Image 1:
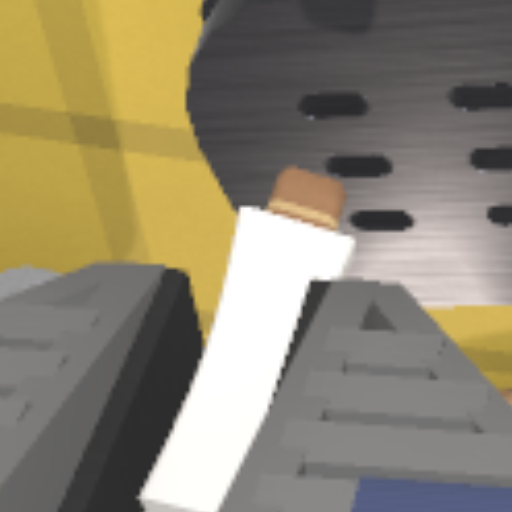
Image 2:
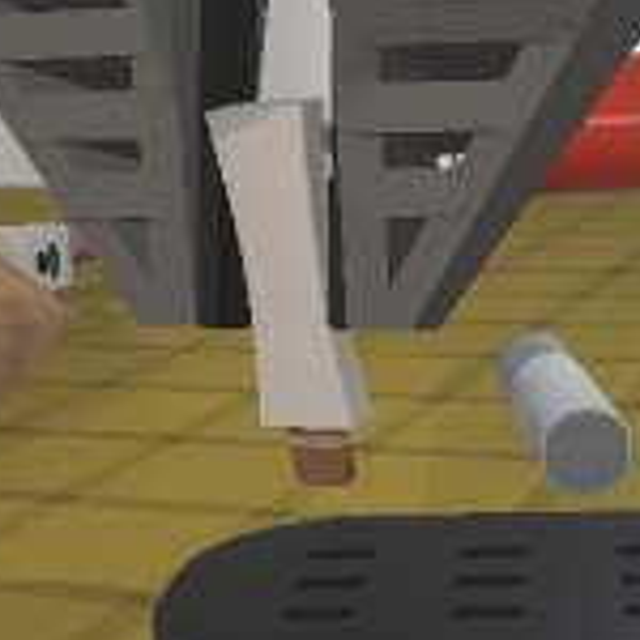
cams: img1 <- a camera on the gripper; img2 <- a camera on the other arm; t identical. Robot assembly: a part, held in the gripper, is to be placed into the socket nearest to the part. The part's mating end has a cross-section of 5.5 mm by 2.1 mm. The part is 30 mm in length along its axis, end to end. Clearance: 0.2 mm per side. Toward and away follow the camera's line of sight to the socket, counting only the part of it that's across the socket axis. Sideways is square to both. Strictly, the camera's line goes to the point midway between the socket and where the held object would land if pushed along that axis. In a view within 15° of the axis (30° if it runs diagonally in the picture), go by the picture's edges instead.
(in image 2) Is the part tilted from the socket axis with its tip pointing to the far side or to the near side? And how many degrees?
3 degrees to the far side
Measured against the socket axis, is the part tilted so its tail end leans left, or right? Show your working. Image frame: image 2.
Tip at (326, 481)
20 mm back along its center line: (285, 236)
If it were straight, that would be at (310, 231)
The difference has a component of 25.0 px left
At about 13.07 px/mm, that's 25.0 / 13.07 = 1.9 mm
Its tail end leans asin(1.9 / 20) = 5° that way, so its tip points right
=> left
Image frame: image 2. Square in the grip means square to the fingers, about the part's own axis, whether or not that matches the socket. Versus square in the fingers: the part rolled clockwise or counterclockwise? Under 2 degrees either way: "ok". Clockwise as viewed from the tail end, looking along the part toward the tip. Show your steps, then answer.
Across its tip, its midline runs from (302, 479) to (350, 483)
Square in the fingers, that would run from (299, 482) to (354, 480)
So it's rolled about 15° clockwise
=> clockwise
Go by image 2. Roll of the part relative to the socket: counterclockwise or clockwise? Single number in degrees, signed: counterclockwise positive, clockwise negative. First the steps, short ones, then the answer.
Across its tip, its midline runs from (302, 479) to (350, 483)
Matched to the socket, that would run from (297, 484) to (355, 478)
So it's rolled about 26° clockwise
=> -26
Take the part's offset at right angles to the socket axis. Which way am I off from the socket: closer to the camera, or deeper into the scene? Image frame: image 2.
Closer to the camera.
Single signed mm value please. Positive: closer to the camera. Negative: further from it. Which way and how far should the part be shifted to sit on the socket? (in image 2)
-1.3
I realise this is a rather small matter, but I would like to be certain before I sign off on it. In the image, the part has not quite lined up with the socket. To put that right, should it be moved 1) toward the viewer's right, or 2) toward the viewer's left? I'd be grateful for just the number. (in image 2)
1
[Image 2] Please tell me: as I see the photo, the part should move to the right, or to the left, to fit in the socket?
To the right
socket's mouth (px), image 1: (333, 105)
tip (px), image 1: (314, 181)
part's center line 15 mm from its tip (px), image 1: (262, 341)
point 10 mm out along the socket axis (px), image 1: (308, 198)
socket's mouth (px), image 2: (342, 554)
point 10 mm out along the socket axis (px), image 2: (334, 437)
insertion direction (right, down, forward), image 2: [0.06, 0.95, 0.30]
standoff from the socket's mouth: 6.7 mm
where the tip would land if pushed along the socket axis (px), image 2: (331, 560)
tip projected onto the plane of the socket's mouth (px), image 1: (330, 119)
